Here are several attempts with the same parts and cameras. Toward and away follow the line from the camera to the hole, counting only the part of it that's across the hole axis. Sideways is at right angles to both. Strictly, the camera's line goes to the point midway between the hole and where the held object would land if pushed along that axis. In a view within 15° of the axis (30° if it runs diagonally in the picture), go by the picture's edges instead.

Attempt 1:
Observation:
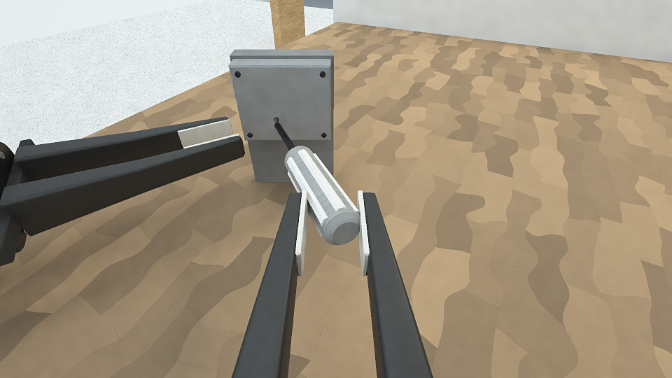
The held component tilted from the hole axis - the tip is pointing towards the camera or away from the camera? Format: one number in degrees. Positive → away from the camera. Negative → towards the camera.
14
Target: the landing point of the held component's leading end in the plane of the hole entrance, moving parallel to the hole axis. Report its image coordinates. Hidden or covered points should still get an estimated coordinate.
(278, 120)

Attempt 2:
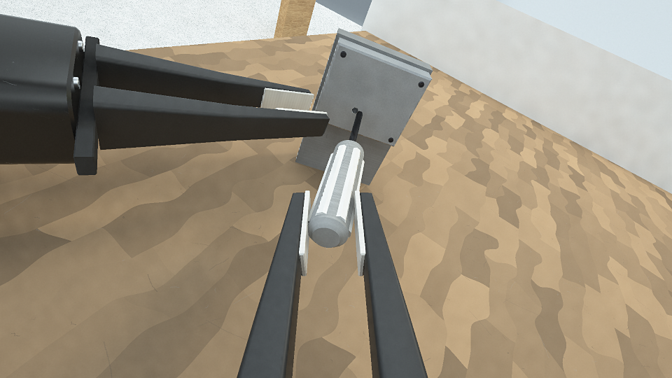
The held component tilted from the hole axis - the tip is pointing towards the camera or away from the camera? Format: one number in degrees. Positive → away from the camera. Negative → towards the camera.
3
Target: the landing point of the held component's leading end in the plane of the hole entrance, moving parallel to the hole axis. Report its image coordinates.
(359, 112)
